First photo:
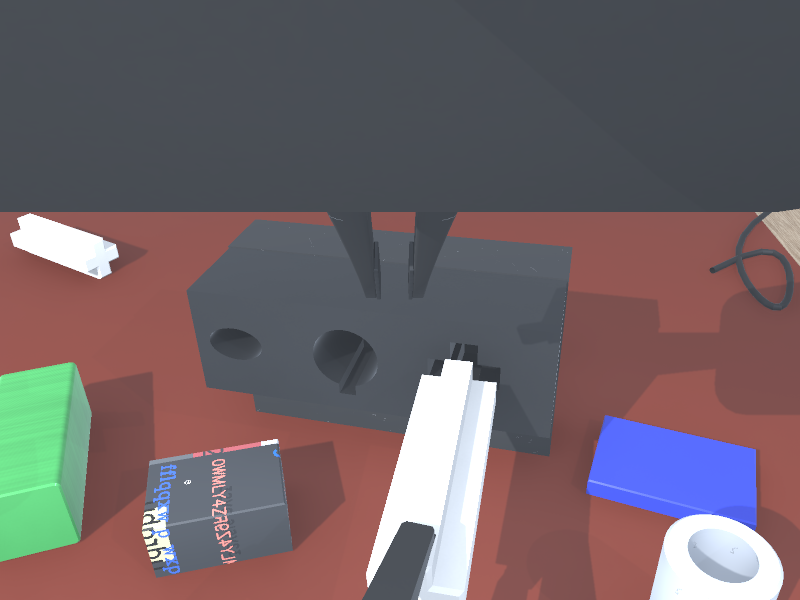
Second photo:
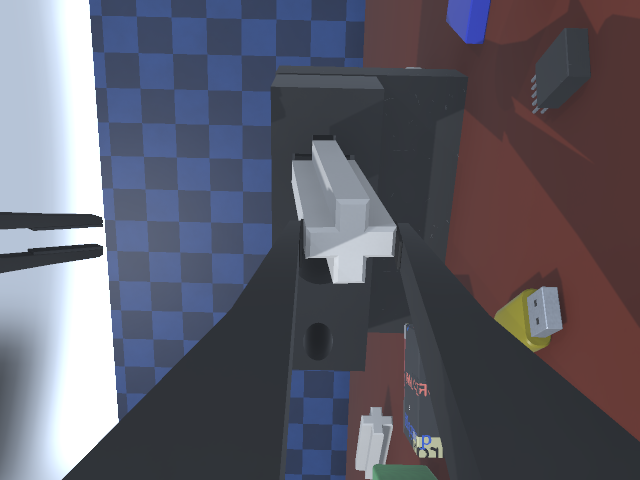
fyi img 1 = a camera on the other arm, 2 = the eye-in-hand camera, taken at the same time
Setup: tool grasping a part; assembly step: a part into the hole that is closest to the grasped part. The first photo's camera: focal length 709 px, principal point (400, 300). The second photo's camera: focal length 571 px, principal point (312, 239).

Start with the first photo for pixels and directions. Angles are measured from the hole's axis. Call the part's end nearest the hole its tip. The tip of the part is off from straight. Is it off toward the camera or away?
toward

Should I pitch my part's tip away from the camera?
Yes.

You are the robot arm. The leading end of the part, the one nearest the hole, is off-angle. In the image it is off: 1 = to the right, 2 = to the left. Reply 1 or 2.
2

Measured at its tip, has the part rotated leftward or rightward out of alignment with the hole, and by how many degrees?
Leftward, 3°

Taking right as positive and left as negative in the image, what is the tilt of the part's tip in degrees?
-3°
